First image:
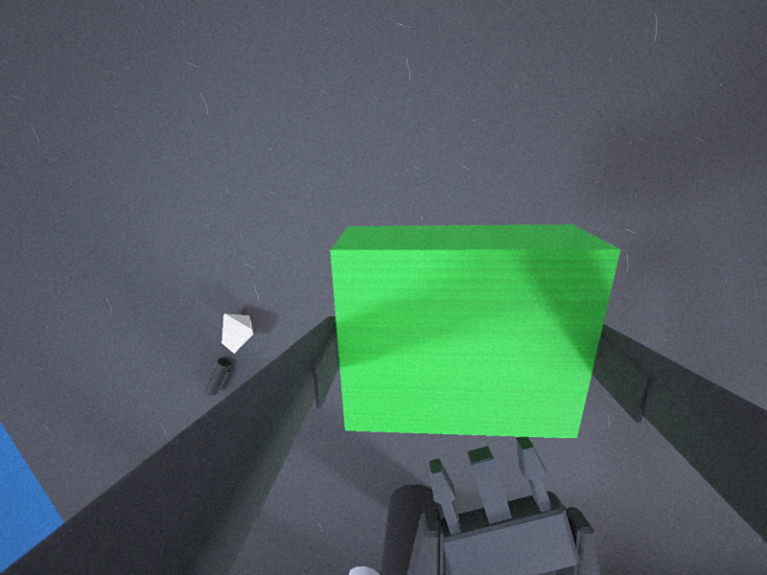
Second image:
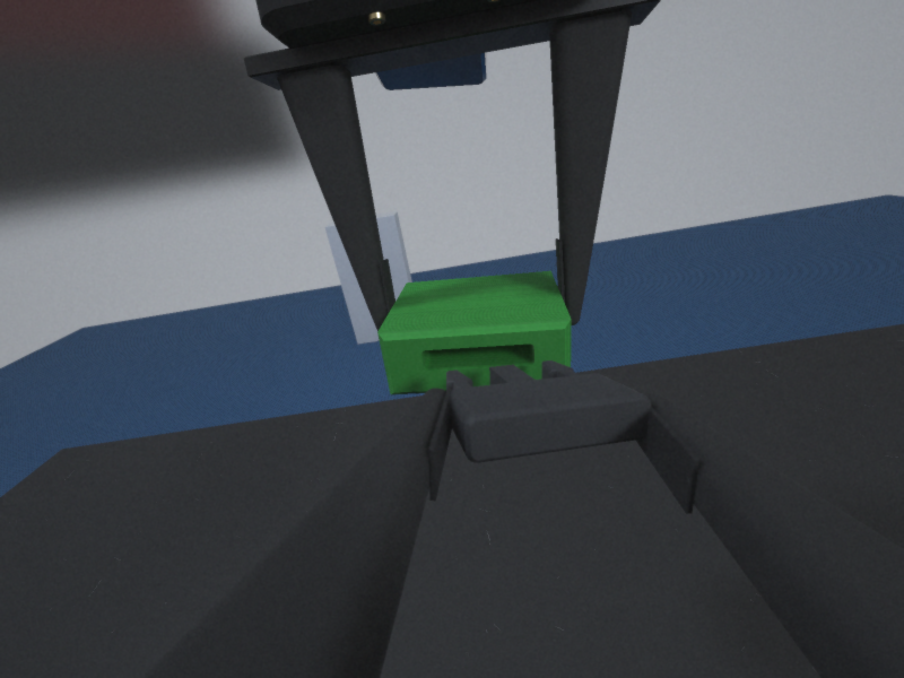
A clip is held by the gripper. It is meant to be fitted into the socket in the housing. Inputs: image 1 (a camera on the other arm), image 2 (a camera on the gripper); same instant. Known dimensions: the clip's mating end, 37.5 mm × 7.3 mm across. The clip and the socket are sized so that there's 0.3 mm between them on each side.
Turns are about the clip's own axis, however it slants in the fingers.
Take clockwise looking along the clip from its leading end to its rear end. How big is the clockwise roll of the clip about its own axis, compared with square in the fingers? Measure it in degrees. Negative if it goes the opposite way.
3
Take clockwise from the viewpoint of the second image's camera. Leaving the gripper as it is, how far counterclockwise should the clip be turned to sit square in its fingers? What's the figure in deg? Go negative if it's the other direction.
-3
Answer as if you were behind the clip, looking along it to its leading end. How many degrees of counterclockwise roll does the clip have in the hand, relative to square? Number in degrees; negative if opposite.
3
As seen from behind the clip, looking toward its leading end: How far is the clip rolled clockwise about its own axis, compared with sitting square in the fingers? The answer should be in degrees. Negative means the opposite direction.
-3
